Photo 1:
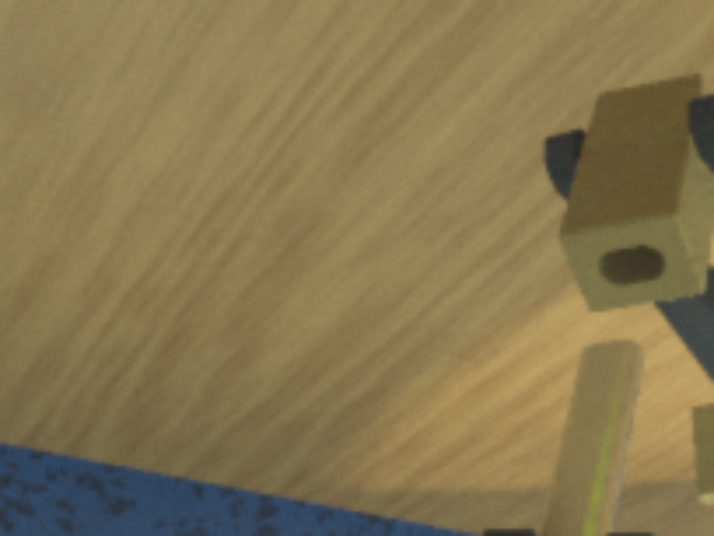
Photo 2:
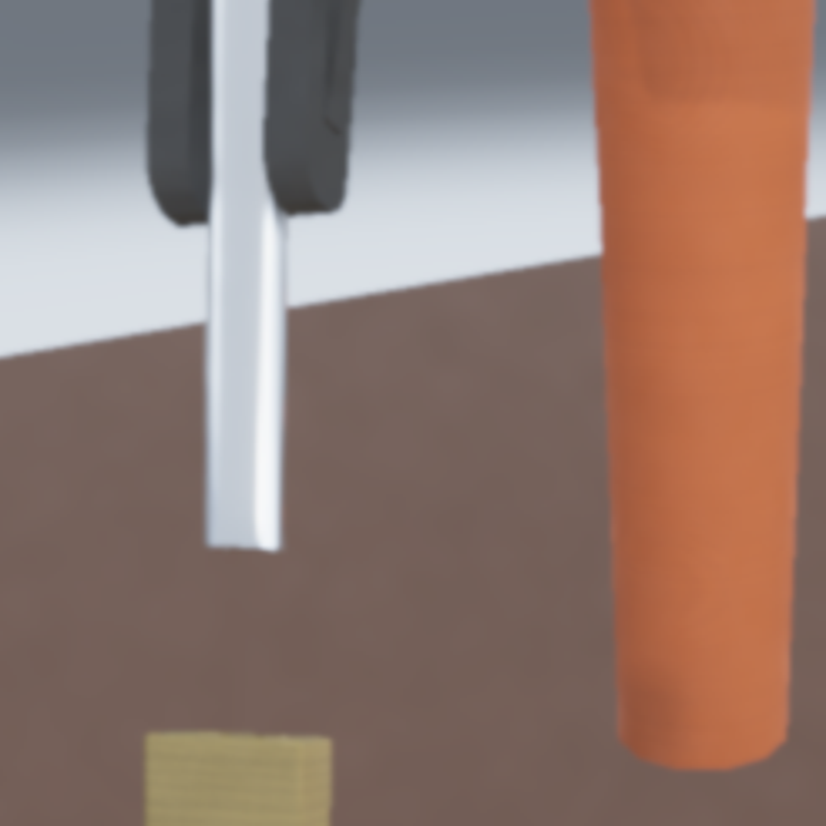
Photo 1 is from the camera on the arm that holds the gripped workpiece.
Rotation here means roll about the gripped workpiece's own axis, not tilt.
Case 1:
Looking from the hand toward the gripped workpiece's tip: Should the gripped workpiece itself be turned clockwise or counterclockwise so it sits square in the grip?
clockwise

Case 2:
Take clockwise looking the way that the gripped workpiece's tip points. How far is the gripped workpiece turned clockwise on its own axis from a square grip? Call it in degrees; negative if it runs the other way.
-13

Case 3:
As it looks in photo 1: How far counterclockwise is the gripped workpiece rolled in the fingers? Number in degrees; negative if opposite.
13
